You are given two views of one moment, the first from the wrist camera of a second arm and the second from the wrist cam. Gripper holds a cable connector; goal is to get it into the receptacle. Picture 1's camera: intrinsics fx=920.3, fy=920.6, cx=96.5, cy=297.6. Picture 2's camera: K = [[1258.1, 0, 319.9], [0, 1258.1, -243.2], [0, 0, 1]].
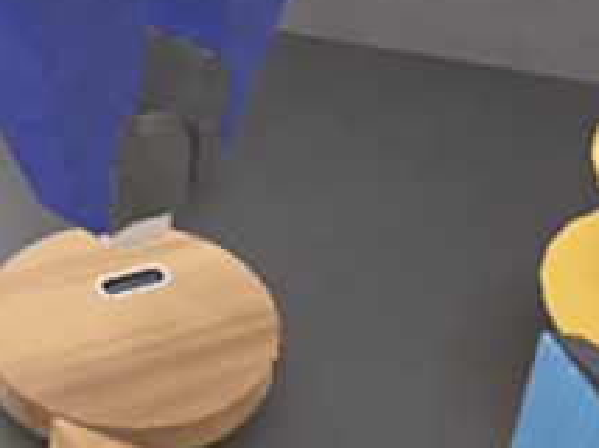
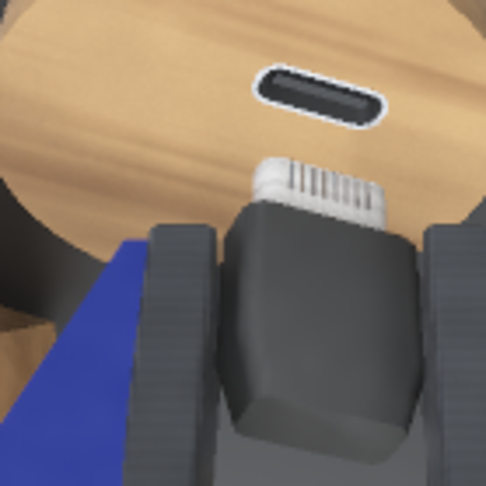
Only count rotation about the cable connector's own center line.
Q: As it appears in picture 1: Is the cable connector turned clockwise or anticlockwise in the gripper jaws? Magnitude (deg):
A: Clockwise, 23 degrees

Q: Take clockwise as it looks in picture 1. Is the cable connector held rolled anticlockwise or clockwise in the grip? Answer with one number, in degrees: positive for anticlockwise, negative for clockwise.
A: -23

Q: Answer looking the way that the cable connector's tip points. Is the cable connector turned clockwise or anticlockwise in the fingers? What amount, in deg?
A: Clockwise, 23 degrees
